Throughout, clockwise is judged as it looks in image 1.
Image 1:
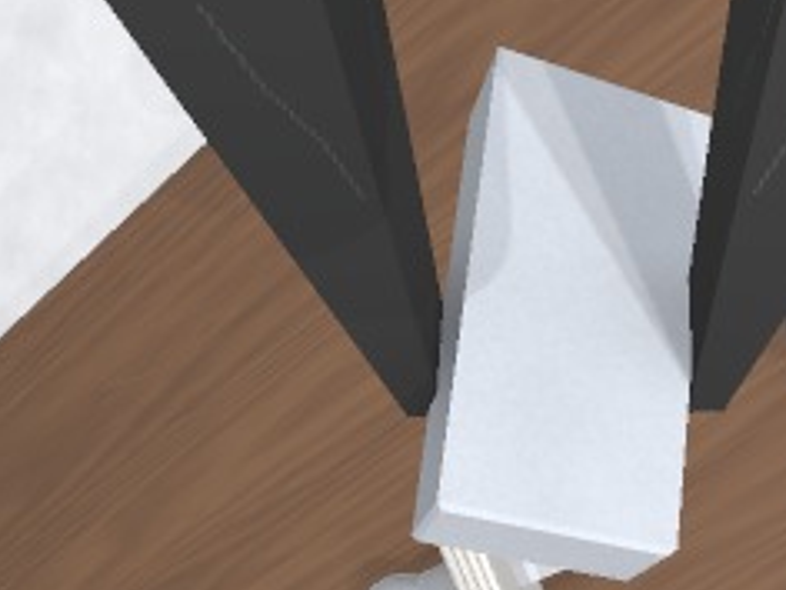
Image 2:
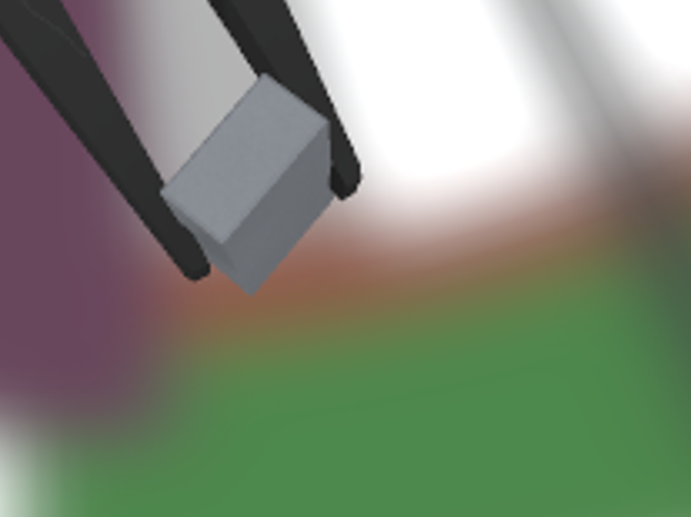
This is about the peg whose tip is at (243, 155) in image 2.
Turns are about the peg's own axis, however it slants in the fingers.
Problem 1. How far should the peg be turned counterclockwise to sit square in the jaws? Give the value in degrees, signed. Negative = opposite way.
19.4
